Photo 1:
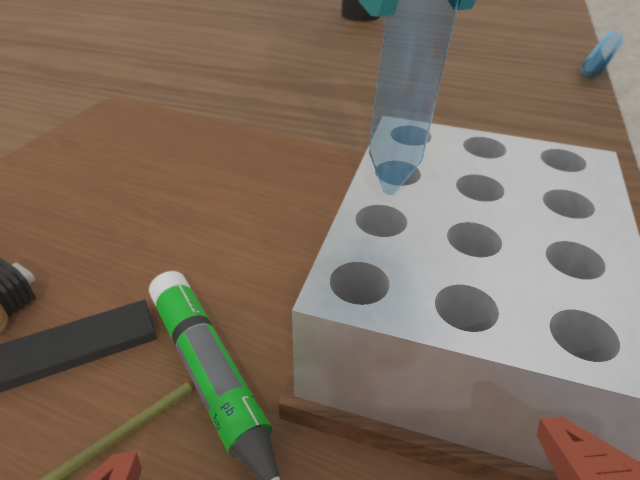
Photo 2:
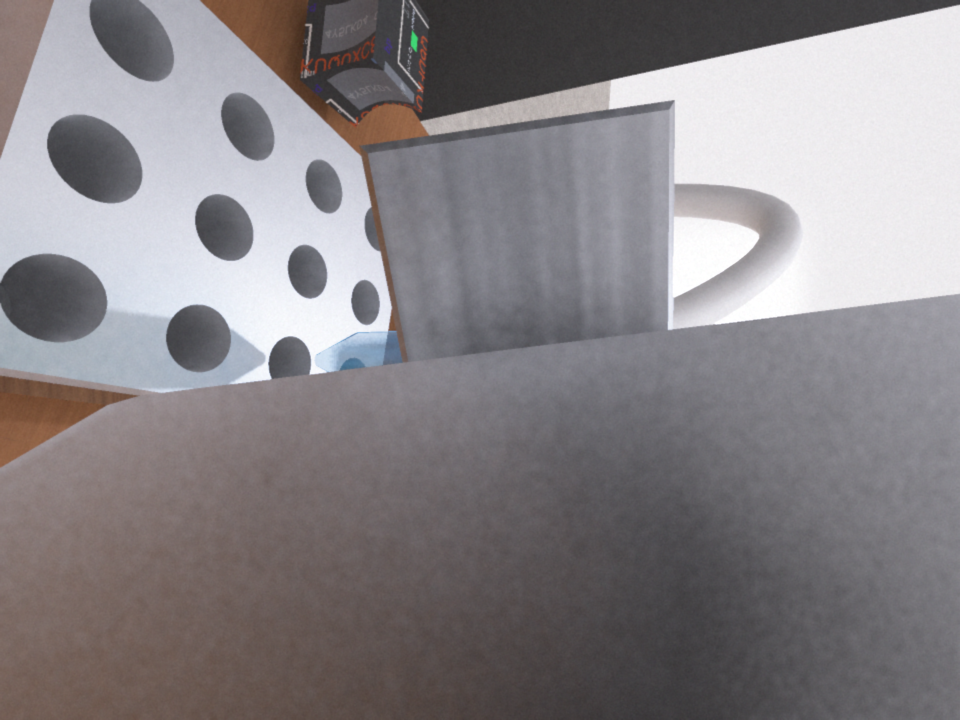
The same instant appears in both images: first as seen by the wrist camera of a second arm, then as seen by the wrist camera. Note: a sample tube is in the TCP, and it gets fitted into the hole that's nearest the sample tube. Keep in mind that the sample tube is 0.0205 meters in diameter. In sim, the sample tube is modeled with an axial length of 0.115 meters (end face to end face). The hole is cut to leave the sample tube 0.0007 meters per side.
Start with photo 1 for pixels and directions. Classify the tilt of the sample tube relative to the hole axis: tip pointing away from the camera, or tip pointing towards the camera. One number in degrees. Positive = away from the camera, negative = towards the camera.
4
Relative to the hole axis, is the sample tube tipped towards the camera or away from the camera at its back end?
towards
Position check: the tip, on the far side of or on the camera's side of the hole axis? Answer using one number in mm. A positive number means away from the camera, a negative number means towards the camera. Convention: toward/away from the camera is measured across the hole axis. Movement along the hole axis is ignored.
0.7
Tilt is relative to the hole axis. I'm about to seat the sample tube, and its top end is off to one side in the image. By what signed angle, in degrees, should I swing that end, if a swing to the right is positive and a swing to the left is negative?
-2°
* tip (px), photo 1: (389, 191)
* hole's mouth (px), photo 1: (381, 220)
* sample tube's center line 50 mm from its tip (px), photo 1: (410, 73)
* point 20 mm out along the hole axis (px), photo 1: (386, 180)
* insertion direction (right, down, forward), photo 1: [-0.02, 0.75, 0.66]
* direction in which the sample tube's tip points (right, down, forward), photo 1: [-0.04, 0.70, 0.71]
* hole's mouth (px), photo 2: (290, 363)
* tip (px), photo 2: (318, 360)
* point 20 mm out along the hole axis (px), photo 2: (330, 365)
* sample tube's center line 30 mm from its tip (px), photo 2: (387, 360)
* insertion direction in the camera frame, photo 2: [-0.91, -0.02, 0.41]
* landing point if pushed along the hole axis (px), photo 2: (289, 359)
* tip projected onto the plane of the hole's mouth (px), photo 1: (385, 219)
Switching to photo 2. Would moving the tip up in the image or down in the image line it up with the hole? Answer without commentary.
down
